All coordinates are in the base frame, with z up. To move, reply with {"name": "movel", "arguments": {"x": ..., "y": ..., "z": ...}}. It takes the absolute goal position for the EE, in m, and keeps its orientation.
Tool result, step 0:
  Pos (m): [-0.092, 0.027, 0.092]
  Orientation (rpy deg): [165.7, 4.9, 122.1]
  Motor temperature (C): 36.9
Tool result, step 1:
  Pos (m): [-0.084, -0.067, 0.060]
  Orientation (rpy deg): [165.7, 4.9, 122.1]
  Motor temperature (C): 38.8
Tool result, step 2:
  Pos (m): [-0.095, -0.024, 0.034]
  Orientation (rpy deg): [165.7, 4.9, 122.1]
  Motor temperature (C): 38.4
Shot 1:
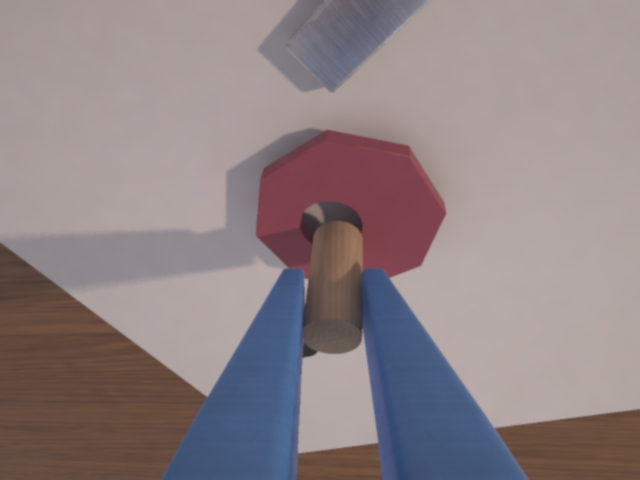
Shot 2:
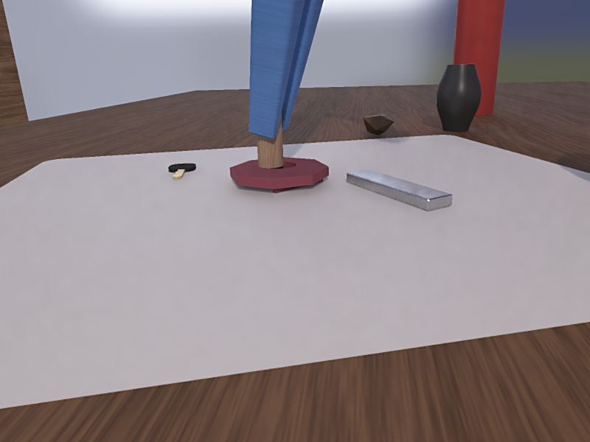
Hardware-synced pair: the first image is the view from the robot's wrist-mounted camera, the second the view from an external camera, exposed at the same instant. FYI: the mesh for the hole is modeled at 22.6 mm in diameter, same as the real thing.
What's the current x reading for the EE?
-0.095 m
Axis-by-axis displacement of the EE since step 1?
[-0.011, 0.043, -0.026]
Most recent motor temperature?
38.4 C
